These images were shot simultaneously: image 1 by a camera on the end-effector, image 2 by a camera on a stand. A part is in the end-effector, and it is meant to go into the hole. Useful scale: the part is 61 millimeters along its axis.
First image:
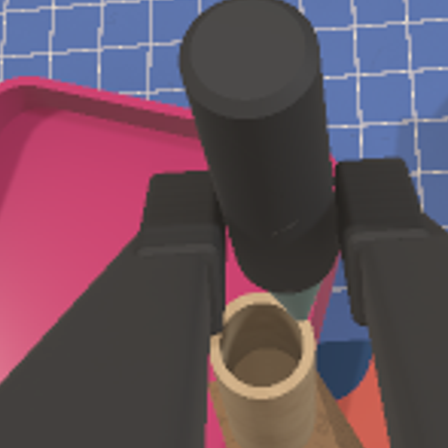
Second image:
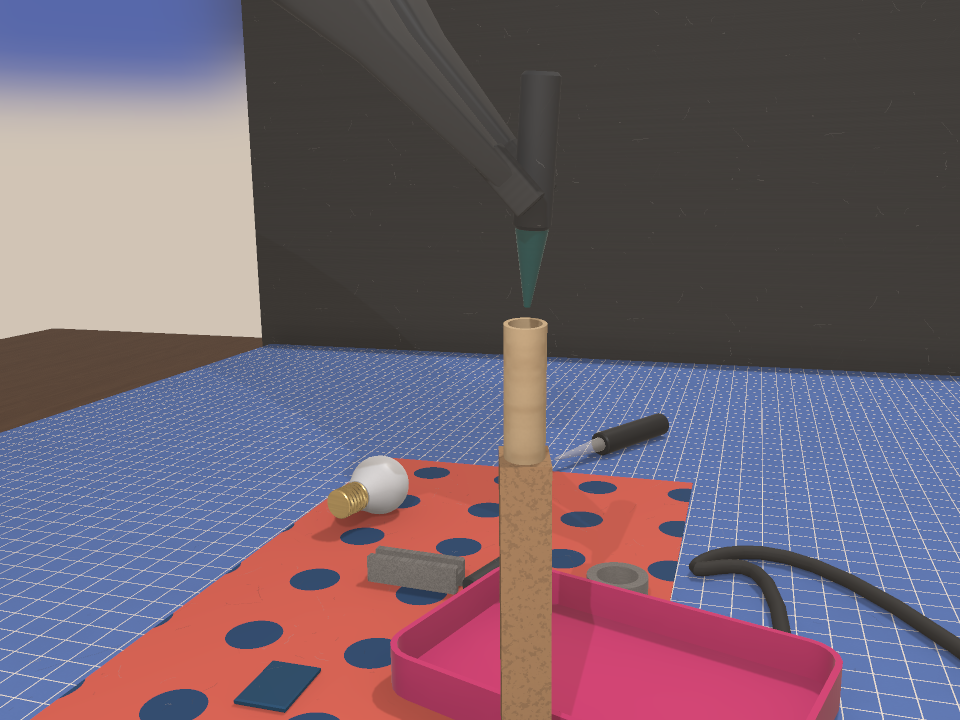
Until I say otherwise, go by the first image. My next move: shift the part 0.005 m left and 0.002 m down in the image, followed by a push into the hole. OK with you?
No. Swing the part's rear end 3.0° right and 2.4° down in the image, pivoting on its tip. Then make that move, and slide it straight in.
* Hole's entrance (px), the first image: (261, 344)
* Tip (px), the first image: (300, 314)
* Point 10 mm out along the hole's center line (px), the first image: (258, 321)
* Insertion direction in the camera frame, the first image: [0.04, 0.49, 0.87]
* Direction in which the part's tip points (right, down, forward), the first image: [0.10, 0.52, 0.85]
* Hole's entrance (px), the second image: (525, 323)
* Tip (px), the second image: (527, 306)
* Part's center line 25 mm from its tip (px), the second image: (532, 215)
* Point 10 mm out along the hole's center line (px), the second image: (525, 288)
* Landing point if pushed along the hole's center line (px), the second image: (527, 328)
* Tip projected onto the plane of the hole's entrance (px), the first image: (301, 328)
